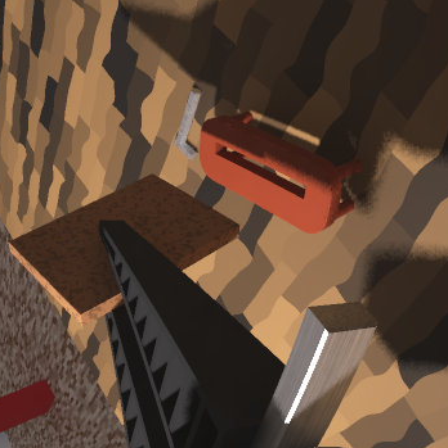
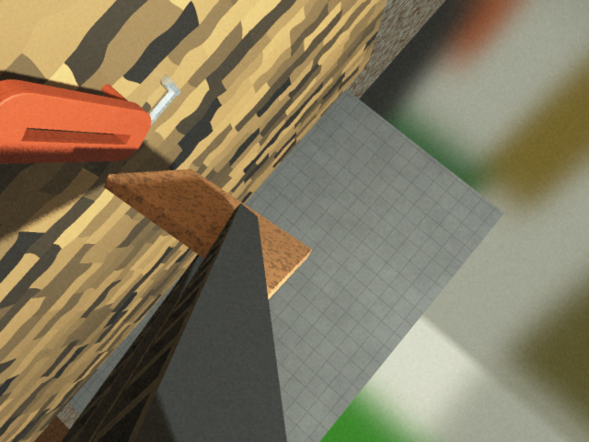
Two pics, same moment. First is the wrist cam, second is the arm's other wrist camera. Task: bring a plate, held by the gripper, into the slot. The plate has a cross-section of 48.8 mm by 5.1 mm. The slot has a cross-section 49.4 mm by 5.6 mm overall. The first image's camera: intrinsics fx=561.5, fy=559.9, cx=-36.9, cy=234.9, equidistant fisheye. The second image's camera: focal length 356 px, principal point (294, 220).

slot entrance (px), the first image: (257, 168)
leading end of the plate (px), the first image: (193, 202)
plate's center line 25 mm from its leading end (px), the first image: (142, 229)
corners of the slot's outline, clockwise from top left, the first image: (215, 141), (306, 185), (303, 199), (215, 153)
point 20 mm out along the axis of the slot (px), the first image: (224, 180)
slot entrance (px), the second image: (84, 137)
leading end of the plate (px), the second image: (154, 176)
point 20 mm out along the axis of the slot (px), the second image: (119, 168)
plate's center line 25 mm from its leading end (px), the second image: (203, 210)
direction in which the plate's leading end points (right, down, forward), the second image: [-0.83, -0.54, 0.15]
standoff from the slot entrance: 33.2 mm
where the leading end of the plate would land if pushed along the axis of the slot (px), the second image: (96, 125)
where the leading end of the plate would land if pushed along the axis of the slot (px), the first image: (251, 180)
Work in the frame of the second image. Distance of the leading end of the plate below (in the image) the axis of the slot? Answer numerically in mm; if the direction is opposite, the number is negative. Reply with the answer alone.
-6.8
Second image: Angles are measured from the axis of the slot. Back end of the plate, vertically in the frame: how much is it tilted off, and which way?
6°, up
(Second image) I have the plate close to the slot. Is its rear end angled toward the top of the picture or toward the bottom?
Top
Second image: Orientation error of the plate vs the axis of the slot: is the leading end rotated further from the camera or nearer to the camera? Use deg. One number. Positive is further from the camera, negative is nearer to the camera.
+4
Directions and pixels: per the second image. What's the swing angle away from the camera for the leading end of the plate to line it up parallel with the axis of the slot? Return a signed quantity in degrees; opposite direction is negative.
-4
